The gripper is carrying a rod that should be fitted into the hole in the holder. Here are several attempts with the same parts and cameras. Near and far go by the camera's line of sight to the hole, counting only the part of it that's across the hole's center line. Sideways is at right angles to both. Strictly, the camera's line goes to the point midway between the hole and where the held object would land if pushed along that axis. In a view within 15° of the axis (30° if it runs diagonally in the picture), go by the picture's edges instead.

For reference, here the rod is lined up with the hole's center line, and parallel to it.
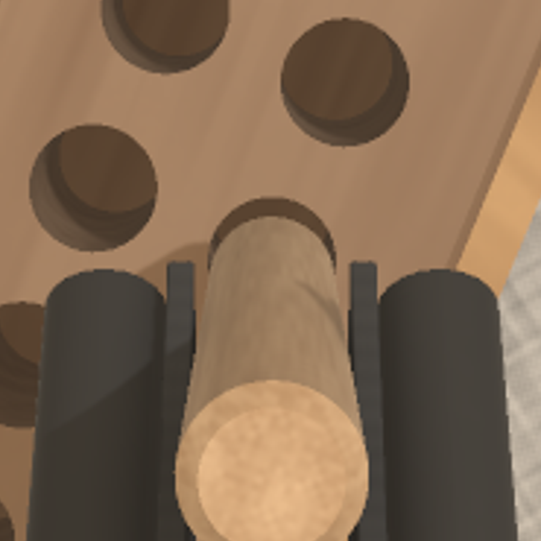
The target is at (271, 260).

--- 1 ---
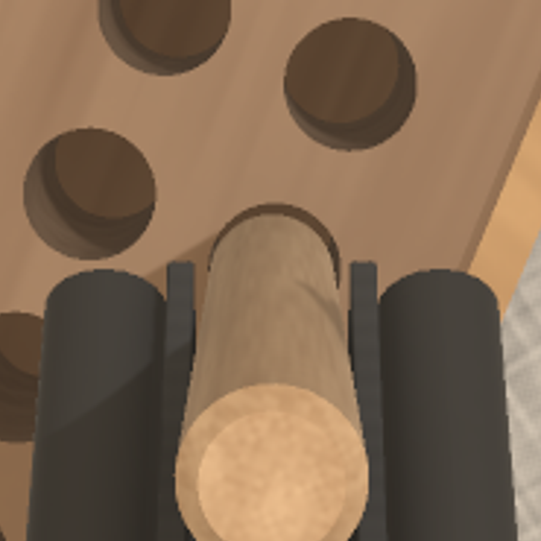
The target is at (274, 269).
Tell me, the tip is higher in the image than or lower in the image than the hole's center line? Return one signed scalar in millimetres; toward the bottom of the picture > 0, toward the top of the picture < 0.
0.1
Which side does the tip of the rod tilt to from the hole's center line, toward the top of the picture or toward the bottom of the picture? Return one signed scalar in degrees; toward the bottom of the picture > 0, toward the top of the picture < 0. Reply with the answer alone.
0

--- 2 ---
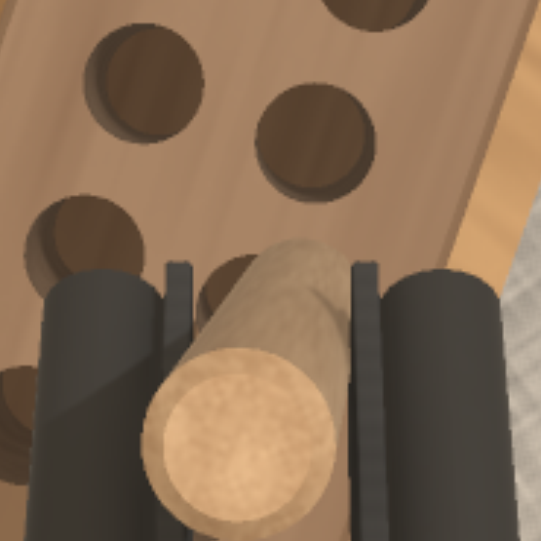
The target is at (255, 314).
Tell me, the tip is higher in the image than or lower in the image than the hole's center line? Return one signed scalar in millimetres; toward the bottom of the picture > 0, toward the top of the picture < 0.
-2.4
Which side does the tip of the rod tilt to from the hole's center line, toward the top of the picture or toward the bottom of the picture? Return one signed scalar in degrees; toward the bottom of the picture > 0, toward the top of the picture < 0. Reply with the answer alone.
0

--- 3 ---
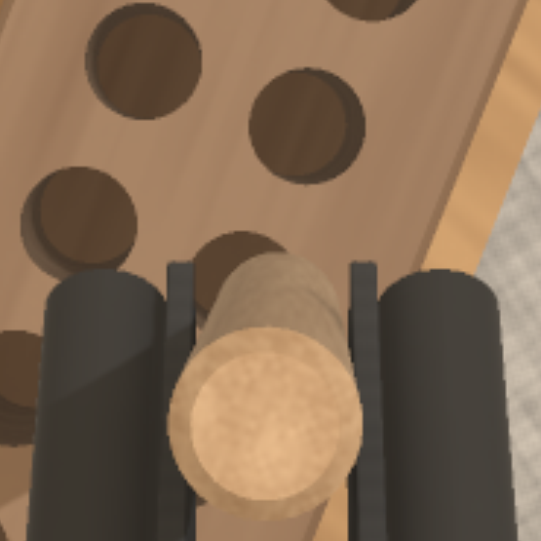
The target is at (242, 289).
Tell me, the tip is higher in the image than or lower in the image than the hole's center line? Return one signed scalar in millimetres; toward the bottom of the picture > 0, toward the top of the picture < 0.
-0.2
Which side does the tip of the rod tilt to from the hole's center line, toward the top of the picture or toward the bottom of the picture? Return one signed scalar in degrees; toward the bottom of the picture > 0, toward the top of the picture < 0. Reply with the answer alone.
0

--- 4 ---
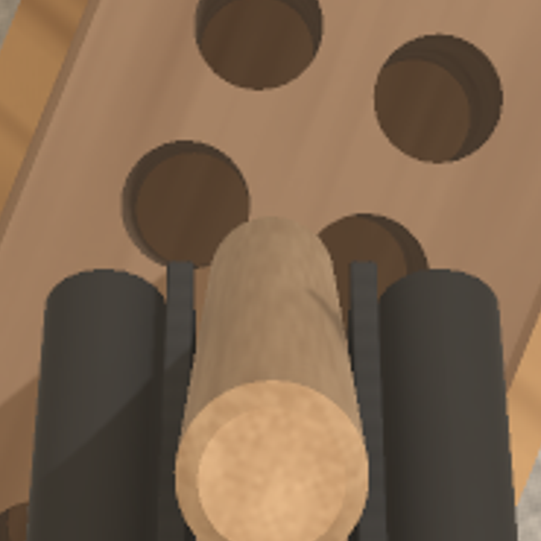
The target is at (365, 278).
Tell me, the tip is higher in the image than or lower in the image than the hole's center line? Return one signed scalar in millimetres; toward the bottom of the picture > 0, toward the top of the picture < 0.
-0.2
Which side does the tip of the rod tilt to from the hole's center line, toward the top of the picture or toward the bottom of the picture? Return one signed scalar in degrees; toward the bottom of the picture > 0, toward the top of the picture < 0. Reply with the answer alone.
-6

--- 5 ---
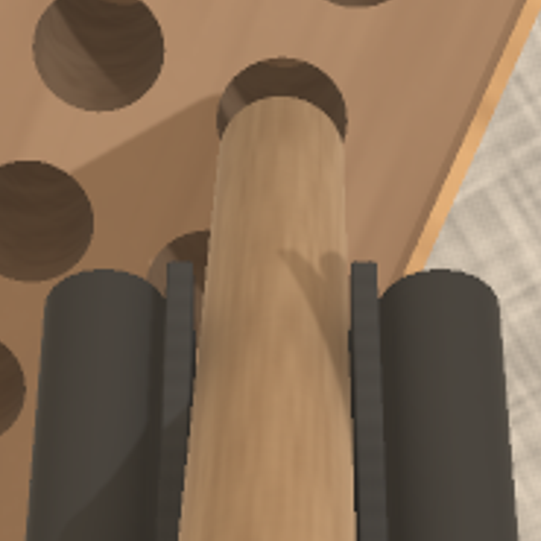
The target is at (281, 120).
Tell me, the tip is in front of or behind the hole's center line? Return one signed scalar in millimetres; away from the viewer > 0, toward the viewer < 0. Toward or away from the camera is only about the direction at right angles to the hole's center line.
0.0
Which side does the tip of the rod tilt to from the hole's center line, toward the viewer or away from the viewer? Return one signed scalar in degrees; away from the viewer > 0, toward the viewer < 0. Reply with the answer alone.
0

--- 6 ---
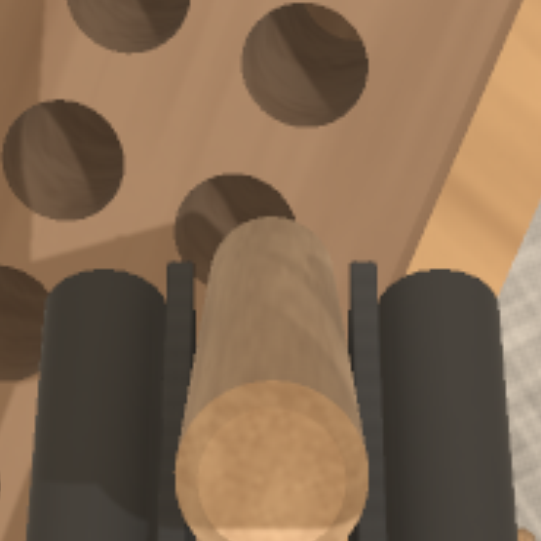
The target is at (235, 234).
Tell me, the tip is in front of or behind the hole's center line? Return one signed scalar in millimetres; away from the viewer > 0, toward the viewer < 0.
-2.5
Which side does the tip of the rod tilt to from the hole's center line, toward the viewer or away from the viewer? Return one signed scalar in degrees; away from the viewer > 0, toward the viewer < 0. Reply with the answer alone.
13

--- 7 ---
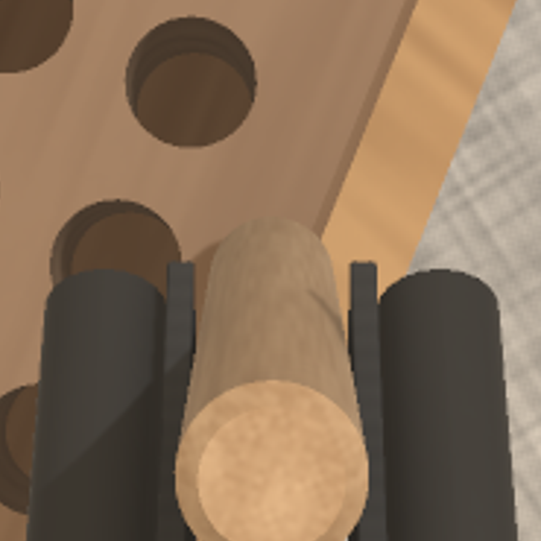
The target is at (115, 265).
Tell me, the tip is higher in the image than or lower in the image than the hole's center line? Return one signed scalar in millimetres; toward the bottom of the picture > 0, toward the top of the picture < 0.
0.6
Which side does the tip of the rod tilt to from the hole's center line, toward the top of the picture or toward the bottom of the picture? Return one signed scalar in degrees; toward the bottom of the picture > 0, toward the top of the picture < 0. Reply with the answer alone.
-7
